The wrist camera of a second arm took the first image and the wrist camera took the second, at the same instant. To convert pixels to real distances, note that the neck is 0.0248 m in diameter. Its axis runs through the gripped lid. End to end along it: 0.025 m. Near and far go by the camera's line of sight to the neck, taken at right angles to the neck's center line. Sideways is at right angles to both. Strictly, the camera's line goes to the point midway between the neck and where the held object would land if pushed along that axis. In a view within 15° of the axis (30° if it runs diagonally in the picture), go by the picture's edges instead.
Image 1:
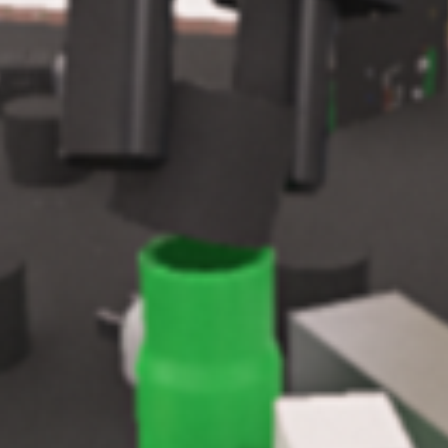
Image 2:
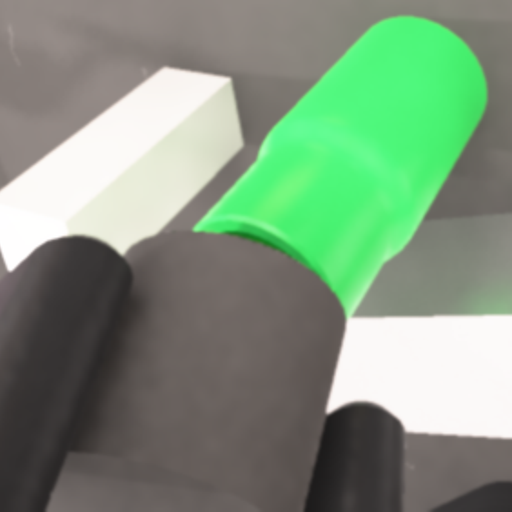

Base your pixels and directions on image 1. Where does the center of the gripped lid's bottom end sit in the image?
(188, 227)

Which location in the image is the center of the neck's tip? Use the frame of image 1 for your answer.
(206, 251)

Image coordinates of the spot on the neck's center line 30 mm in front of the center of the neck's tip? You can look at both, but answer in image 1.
(204, 88)

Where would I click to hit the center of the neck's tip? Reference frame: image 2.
(259, 291)

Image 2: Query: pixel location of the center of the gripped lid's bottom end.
(233, 299)

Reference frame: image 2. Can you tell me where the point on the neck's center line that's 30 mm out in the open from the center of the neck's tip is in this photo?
(104, 495)

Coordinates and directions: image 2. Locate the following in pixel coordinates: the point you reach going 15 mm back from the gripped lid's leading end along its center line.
(189, 418)

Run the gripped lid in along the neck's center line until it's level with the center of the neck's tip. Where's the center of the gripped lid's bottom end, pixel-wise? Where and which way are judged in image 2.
(254, 272)

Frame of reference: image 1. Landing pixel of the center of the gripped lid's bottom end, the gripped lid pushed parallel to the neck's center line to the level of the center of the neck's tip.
(189, 252)

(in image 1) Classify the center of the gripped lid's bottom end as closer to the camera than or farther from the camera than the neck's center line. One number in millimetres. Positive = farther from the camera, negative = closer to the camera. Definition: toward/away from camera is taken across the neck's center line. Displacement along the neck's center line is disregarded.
-0.5

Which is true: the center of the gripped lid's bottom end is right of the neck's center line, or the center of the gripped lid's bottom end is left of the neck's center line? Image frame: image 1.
Left

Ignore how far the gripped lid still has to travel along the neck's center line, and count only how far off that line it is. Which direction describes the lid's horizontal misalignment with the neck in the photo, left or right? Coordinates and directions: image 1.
Left

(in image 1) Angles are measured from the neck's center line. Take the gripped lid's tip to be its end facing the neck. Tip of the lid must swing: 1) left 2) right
2

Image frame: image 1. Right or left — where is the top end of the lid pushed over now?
It is pushed over to the right.

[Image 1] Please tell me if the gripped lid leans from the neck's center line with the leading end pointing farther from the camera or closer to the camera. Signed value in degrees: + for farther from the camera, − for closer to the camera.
-13

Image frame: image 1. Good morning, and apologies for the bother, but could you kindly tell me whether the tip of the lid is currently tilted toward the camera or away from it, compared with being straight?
Toward

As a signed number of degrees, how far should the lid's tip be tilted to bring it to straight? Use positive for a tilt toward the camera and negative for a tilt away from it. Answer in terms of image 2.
-5°

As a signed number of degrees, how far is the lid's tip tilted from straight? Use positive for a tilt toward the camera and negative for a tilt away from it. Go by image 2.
+5°

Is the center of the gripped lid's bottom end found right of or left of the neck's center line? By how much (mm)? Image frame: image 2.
2.1 mm left

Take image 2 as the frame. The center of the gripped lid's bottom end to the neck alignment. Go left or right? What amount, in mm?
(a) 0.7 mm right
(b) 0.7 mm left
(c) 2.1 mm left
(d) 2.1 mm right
d
